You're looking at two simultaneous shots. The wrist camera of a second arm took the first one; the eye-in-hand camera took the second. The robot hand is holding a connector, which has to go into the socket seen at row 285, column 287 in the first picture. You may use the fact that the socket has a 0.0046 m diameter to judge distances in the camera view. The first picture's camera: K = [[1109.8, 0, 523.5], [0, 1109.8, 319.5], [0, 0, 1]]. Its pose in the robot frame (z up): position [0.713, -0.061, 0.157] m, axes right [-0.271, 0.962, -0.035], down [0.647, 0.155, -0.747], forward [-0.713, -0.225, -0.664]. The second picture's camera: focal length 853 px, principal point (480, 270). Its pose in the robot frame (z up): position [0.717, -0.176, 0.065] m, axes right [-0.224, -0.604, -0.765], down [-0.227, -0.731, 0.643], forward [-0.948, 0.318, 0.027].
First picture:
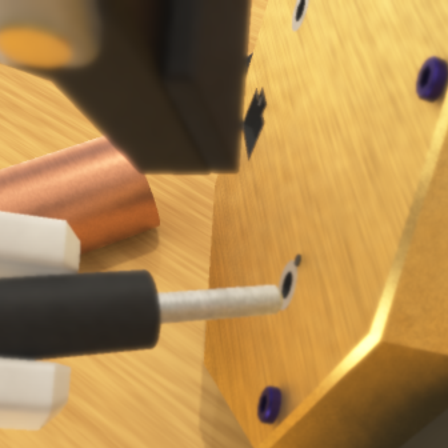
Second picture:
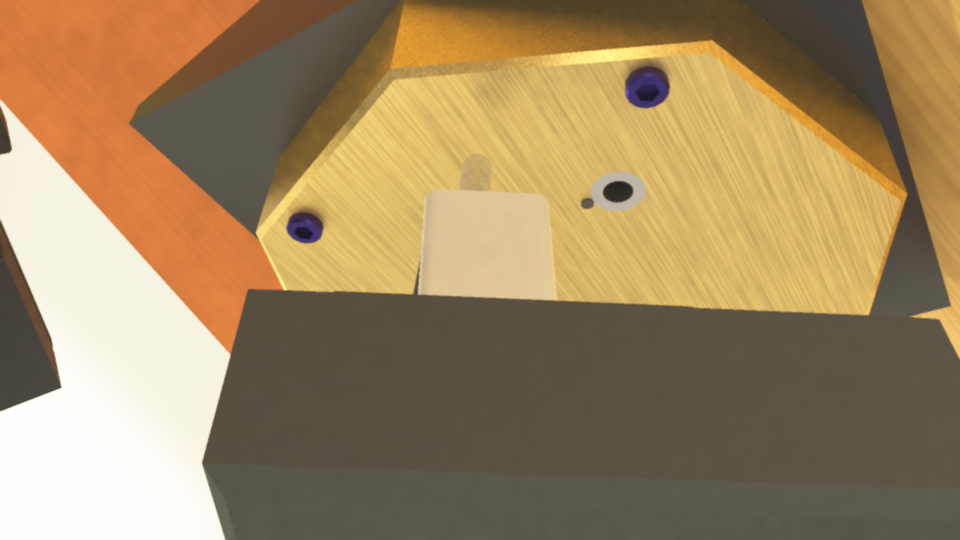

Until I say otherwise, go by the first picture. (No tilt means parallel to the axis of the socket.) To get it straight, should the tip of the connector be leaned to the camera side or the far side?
Lean it 6.7° to the camera side.
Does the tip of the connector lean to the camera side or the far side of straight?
It leans to the far side, by 6.7°.
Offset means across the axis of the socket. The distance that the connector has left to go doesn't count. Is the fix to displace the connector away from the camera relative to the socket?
Yes
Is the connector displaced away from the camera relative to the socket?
No
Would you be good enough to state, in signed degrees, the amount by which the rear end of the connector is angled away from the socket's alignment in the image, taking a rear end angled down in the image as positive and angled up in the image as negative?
+15.8°
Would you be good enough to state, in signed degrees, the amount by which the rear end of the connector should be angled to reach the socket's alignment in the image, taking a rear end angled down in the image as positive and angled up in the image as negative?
-15.8°
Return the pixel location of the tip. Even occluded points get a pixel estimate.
(278, 299)
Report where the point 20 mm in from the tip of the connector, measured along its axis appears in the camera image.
(131, 310)
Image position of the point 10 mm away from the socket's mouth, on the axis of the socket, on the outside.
(226, 271)
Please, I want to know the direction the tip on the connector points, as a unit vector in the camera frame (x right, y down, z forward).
[0.81, -0.08, 0.59]
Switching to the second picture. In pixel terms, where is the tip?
(477, 165)
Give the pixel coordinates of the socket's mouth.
(618, 191)
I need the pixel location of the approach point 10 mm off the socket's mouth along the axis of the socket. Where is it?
(621, 240)
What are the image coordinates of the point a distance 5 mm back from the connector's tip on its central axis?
(475, 182)
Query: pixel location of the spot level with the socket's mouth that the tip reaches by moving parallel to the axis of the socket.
(481, 124)
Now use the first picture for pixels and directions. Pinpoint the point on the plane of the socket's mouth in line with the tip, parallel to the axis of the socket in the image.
(336, 312)
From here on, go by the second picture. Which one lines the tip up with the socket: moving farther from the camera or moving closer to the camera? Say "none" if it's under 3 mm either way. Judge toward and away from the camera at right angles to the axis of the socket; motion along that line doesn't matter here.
farther
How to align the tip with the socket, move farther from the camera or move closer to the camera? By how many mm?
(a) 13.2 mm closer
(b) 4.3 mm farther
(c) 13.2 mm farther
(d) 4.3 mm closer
c
